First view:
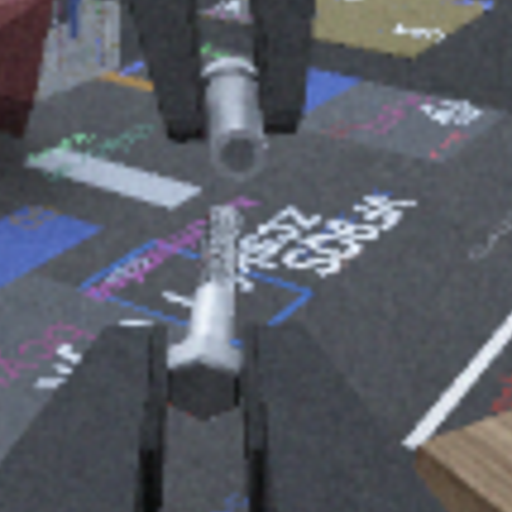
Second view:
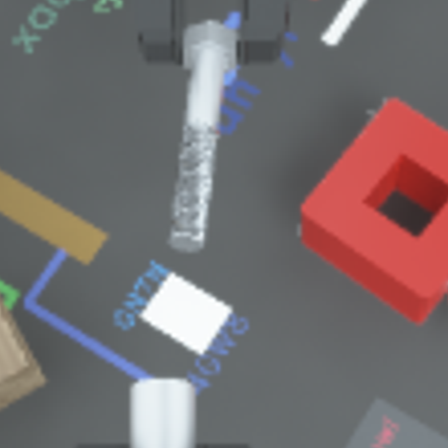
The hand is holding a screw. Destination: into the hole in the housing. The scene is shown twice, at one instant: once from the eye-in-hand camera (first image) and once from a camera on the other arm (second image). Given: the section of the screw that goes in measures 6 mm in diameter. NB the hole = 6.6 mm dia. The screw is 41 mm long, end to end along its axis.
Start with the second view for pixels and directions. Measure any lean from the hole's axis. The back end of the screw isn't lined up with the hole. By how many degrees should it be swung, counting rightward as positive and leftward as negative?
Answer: -7°
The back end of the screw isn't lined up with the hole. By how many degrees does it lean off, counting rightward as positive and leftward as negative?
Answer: +7°
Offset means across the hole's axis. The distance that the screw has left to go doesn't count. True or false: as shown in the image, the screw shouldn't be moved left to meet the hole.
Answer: False
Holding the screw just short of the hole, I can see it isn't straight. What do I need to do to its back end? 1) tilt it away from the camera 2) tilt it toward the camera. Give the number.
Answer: 2
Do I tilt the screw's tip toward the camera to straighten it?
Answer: No.
